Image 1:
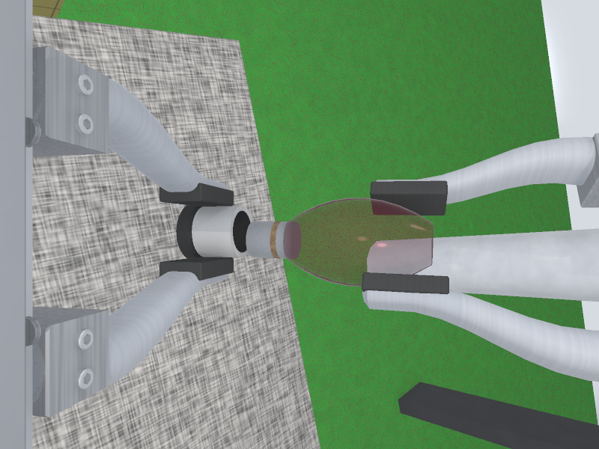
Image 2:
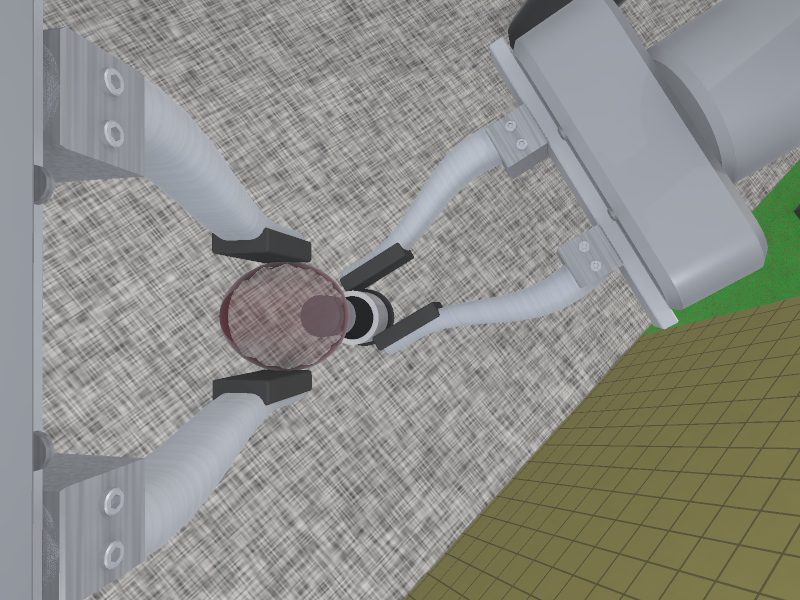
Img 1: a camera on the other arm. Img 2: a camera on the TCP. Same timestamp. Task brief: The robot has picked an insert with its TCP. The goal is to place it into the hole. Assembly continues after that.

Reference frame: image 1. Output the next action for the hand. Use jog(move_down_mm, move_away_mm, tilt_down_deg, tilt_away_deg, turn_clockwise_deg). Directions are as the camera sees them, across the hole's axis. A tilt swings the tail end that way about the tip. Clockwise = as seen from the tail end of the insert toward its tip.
jog(-3.1, -4.0, -1, -2, 0)
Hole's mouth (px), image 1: [242, 231]
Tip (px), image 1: [252, 239]
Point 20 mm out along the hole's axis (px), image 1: [288, 231]
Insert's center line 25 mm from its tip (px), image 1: [310, 240]
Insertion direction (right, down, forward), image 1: [-0.96, 0.00, 0.29]
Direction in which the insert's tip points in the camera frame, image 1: [-0.97, -0.02, 0.26]
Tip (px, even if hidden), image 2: [338, 315]
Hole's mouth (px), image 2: [352, 317]
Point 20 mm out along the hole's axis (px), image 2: [336, 318]
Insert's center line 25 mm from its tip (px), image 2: [313, 316]
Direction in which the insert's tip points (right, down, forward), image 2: [0.22, 0.01, 0.98]
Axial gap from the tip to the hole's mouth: 2.8 mm
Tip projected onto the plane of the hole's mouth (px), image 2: [340, 315]
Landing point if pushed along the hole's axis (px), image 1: [246, 239]
